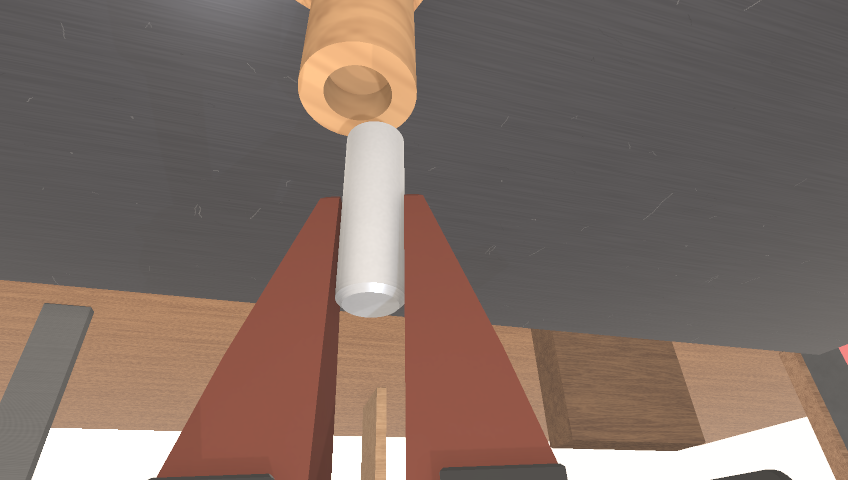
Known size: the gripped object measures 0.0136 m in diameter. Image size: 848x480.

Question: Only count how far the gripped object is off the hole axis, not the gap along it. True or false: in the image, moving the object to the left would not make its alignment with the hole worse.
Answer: True
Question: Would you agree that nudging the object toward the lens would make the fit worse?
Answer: No
